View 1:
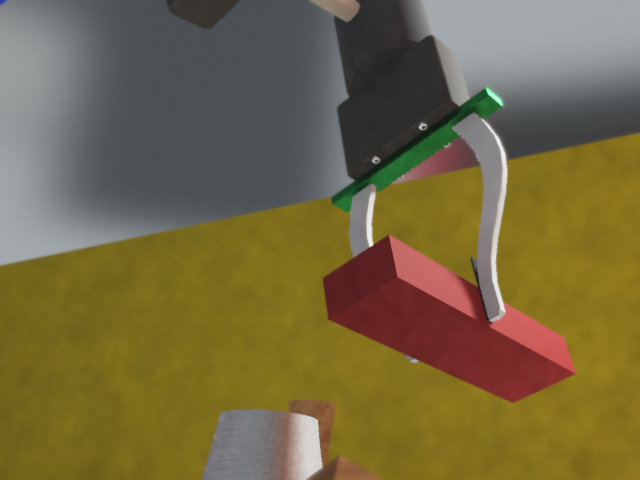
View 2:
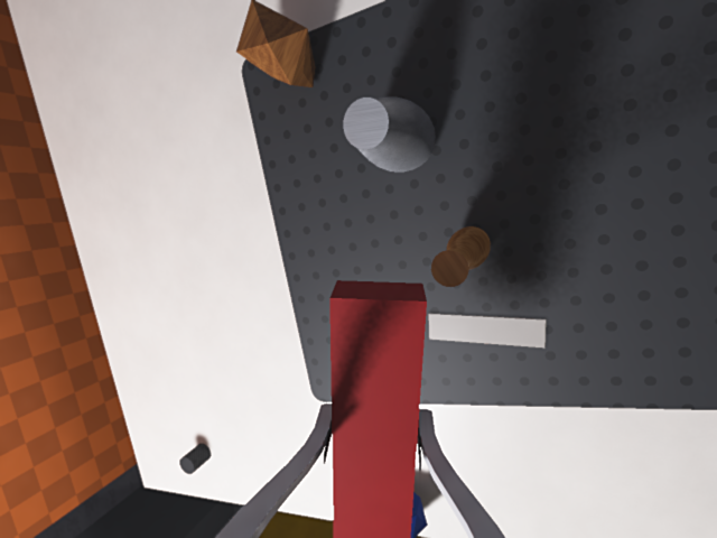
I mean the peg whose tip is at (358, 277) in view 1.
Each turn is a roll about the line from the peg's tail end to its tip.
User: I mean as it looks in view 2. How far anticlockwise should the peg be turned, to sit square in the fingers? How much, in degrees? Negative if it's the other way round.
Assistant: -1
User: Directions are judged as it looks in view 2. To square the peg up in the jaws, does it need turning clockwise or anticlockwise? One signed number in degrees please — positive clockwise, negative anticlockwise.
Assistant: 1
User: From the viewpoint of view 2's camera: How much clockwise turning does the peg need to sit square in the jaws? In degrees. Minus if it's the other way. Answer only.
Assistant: 1
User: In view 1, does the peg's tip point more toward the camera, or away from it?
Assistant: toward
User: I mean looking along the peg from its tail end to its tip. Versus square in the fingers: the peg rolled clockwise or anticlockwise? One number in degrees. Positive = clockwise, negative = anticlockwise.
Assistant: 1
